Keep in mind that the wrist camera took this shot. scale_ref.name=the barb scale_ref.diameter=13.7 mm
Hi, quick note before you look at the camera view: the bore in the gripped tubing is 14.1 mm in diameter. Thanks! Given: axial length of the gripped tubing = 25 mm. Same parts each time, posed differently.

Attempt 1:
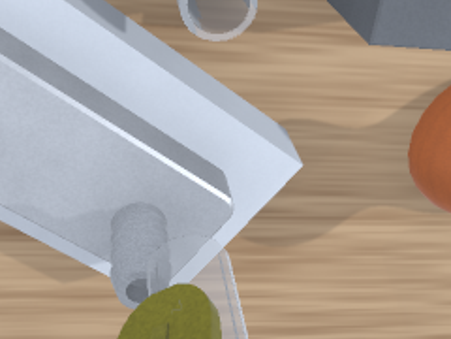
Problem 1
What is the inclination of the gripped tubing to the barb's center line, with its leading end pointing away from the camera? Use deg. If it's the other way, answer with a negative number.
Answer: 0

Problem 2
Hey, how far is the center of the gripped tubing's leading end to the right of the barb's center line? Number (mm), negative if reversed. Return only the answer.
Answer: 10.3

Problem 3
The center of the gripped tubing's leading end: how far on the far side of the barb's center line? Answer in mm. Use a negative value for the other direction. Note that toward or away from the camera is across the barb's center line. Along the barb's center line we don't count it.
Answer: -4.9

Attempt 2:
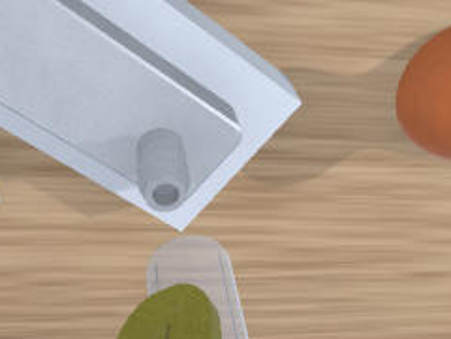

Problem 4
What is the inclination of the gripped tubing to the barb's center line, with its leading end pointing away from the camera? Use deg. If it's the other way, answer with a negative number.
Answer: 0

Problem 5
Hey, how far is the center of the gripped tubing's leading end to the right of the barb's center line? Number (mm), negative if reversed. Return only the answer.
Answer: 3.0

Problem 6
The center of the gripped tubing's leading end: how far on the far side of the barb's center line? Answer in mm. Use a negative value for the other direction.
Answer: -1.3

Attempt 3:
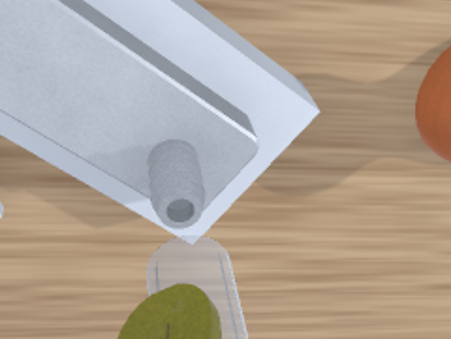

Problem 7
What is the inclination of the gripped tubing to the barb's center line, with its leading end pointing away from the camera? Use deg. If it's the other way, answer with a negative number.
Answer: 0

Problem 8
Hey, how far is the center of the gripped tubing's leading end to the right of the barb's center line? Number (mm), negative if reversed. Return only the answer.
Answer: 0.0

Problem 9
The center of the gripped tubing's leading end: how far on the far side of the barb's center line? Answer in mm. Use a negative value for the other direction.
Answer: 0.0

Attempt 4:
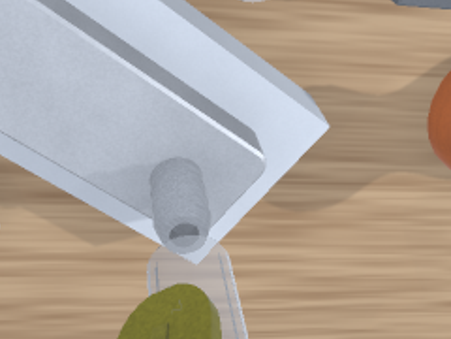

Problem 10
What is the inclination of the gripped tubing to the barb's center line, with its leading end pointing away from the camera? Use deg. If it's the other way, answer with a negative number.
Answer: 0

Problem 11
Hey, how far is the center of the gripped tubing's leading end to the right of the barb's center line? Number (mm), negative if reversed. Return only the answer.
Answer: -0.1

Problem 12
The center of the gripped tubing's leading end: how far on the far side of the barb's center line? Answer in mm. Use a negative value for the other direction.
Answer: 0.1

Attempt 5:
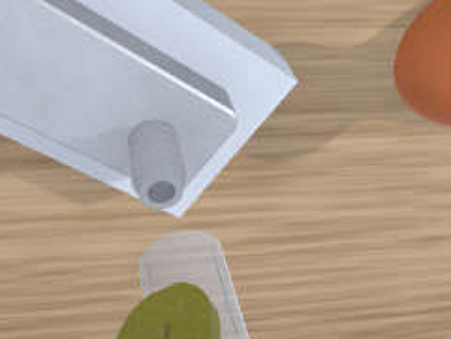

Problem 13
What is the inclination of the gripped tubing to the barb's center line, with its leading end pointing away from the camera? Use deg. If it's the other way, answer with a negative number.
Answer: -5

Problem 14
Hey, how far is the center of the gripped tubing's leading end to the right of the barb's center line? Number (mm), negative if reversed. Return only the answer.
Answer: 1.7

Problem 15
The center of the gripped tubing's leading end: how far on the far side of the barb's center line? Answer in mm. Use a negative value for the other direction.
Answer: -0.9

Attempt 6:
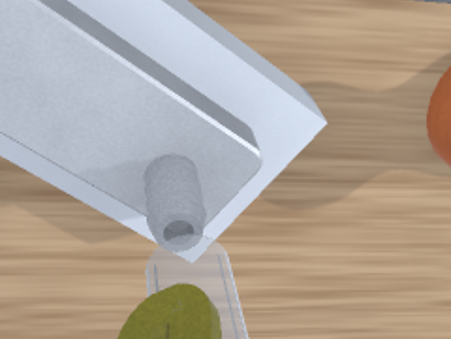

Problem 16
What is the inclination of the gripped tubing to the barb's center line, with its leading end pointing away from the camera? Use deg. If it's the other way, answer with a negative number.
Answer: 0

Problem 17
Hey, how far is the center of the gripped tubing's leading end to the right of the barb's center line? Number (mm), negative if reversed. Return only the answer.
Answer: 0.9

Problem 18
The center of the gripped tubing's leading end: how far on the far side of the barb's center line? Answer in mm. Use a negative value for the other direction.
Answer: 2.3

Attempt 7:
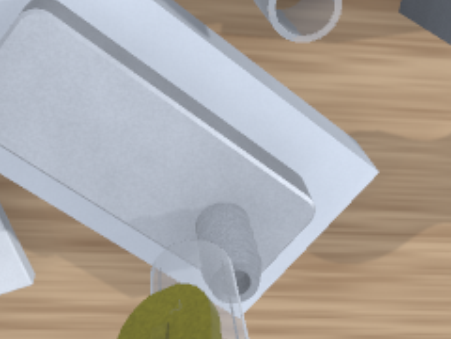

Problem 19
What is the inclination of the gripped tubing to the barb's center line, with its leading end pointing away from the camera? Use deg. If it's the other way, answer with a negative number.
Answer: 0

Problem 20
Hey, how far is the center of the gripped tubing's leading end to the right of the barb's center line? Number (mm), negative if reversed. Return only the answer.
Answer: -8.7

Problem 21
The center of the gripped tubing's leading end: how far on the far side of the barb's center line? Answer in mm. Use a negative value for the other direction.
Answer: -4.5

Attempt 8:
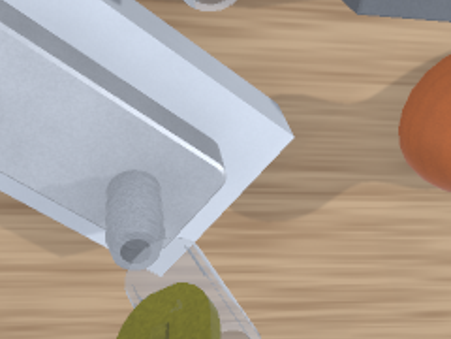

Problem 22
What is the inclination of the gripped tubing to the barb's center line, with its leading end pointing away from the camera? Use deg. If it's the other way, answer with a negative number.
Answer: 2

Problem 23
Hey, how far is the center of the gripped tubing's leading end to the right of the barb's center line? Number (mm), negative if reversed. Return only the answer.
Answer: 5.7

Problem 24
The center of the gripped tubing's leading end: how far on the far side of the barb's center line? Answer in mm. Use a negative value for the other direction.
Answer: -0.5
